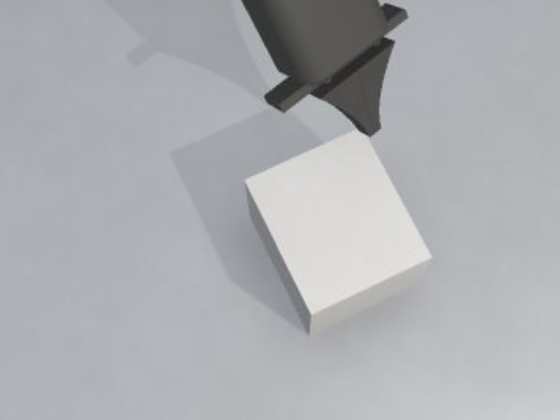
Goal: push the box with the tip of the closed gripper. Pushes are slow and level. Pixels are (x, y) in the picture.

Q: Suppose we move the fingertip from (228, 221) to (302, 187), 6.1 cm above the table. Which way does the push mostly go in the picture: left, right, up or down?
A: right

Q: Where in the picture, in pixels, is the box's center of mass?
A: (334, 236)

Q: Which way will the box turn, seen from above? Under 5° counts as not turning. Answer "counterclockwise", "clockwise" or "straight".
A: clockwise
